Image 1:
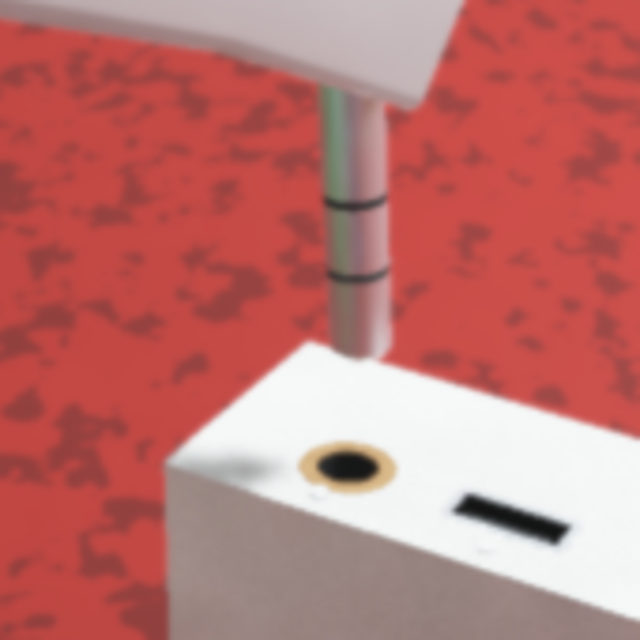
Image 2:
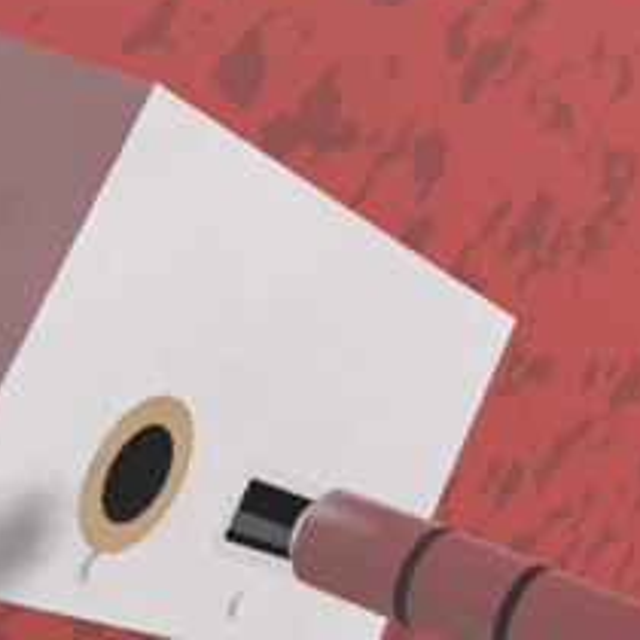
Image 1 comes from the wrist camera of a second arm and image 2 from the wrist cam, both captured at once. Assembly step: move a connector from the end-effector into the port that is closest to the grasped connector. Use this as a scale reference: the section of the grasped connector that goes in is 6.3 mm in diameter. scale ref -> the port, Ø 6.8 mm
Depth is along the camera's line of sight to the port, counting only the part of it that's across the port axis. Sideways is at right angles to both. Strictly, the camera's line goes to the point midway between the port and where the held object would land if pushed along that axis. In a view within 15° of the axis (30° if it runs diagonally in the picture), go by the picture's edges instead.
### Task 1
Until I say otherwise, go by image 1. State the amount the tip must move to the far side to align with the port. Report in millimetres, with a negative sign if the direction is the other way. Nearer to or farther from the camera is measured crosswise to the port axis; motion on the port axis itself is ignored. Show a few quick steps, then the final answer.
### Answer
Image 1: tip at (360, 352), port at (348, 467)
Image 2: tip at (314, 531), port at (137, 474)
Let g be the gap along the axis, d the offset away from image 1's camera, and s the offset to the right in image 1
s ≈ 0.7 mm
In image 1 it looks 11.7 mm out along the axis: 0.85 g + 0.53 d = 11.7
In image 2 it looks -0.7 mm across the axis (down is positive): -0.89 d - 0.46 s = -0.7
Solving: g = 13.5 mm, d = 0.4 mm
=> -0.4

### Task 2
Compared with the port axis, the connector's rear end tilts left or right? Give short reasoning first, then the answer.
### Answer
Tip at (360, 352)
20 mm back along its center line: (353, 164)
If it were straight, that would be at (368, 167)
The difference has a component of 16.1 px left
At about 10.48 px/mm, that's 16.1 / 10.48 = 1.5 mm
Its rear end leans asin(1.5 / 20) = 4° that way, so its tip points right
=> Left
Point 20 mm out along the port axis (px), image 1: (355, 298)
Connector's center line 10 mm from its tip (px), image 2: (438, 581)
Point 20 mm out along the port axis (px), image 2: (388, 573)
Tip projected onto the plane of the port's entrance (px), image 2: (146, 465)
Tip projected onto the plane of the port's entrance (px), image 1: (355, 465)
